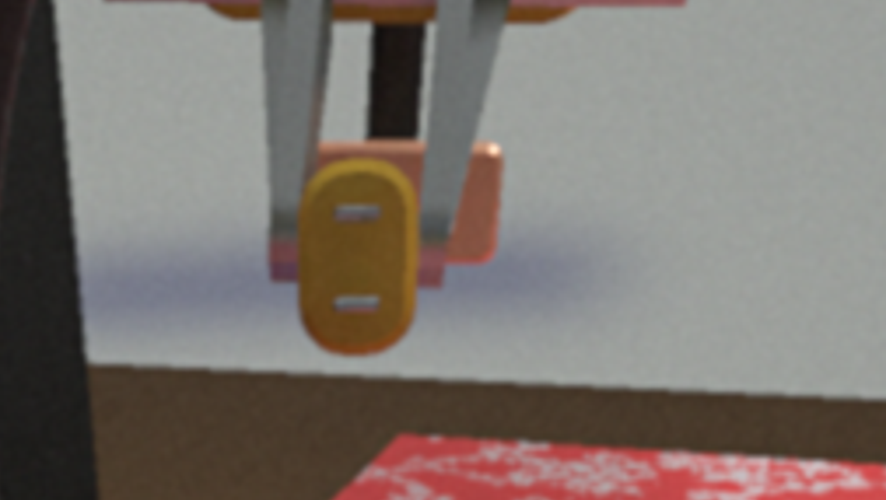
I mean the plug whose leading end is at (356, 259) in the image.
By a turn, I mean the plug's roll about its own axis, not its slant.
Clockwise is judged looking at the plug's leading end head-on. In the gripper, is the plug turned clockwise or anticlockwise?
anticlockwise
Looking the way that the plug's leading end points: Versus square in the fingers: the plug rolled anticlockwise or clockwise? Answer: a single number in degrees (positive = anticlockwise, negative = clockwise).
-4.2
